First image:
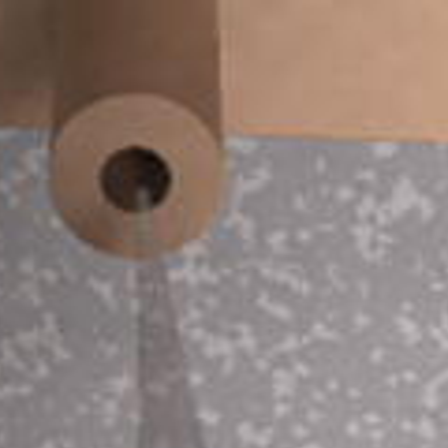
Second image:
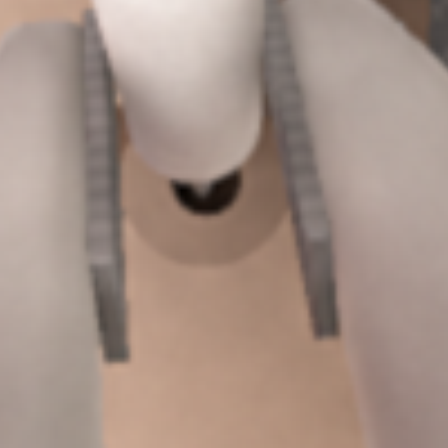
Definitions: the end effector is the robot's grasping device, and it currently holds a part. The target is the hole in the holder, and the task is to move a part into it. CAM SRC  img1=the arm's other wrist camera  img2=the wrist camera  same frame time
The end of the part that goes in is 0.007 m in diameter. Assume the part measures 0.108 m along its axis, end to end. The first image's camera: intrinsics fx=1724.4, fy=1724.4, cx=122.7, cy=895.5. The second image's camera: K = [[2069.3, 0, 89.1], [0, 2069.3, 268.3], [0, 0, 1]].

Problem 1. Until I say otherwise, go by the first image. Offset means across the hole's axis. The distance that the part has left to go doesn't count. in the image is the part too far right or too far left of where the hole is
too far right
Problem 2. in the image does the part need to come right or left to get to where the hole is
left
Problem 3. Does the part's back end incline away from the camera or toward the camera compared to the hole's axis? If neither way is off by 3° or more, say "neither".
Away
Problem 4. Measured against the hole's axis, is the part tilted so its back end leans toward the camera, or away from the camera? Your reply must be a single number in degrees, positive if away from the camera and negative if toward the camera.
17
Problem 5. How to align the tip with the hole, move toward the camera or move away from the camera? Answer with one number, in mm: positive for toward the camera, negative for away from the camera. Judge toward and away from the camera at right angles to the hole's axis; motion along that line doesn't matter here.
-0.4
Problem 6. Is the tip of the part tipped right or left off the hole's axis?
Left
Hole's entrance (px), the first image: [135, 180]
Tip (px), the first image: [142, 193]
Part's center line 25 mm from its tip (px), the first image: [166, 398]
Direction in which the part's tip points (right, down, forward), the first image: [-0.09, -0.94, 0.33]
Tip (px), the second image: [202, 188]
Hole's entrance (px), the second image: [206, 181]
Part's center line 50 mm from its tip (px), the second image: [189, 80]
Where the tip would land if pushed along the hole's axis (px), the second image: [199, 184]
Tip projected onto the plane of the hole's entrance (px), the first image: [142, 176]
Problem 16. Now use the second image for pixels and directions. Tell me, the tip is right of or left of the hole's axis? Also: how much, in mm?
Left, 0.7 mm
